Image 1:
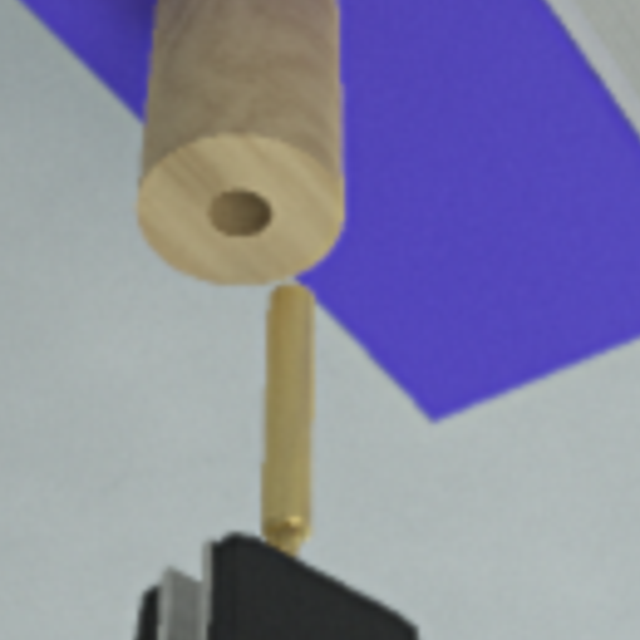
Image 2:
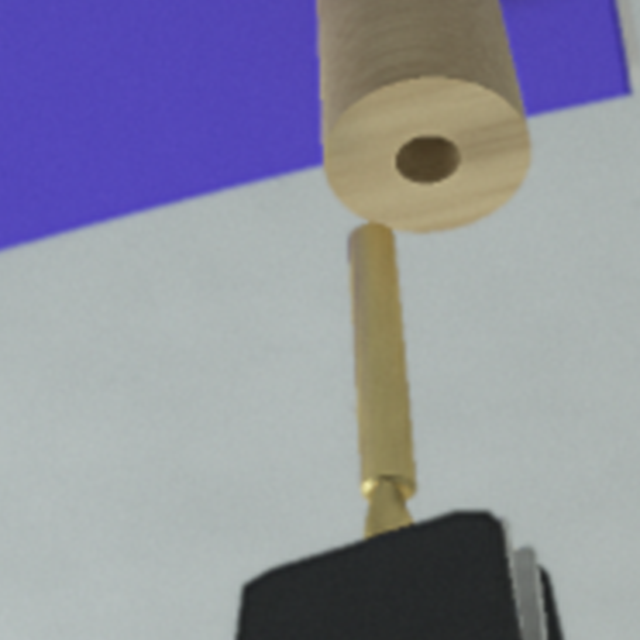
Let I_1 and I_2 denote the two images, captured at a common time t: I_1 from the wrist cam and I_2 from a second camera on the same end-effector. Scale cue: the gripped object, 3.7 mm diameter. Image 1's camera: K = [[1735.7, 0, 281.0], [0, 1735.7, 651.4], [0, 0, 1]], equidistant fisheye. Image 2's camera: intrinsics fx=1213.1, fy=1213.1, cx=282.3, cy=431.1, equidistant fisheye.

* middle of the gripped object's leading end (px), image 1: (291, 296)
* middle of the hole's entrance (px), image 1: (240, 213)
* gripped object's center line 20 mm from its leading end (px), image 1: (287, 498)
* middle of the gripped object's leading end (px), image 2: (371, 236)
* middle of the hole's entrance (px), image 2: (428, 160)
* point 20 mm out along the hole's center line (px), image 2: (452, 360)
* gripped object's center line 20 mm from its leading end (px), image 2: (386, 452)
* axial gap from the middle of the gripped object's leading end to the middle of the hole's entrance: 5.6 mm
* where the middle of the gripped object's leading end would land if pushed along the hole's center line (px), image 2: (367, 186)
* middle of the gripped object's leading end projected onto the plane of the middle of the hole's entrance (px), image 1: (291, 247)

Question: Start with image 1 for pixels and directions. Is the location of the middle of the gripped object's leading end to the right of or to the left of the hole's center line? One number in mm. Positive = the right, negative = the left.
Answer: +4.1

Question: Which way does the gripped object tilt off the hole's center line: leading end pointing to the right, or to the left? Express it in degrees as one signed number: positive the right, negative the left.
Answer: +1

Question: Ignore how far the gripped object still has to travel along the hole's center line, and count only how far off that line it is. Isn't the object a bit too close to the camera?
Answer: No

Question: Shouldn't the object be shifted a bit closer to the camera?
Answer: Yes
